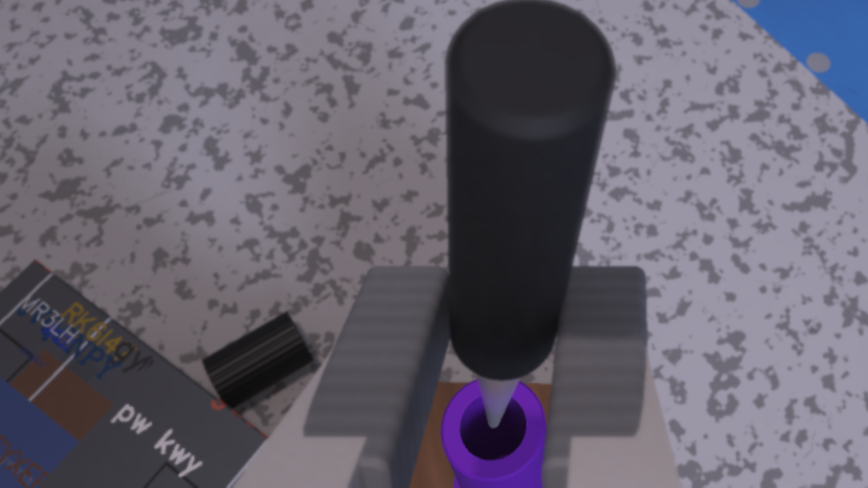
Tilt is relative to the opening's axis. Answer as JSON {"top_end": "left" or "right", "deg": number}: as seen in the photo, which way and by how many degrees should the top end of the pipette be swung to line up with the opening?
{"top_end": "left", "deg": 6}
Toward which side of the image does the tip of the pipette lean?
Left
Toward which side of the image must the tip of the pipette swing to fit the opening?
Right
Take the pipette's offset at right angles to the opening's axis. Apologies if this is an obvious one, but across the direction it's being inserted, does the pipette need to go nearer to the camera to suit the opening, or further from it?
further
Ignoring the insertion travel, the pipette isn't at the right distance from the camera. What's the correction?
Move it farther from the camera.
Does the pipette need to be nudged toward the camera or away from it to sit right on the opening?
Away from it
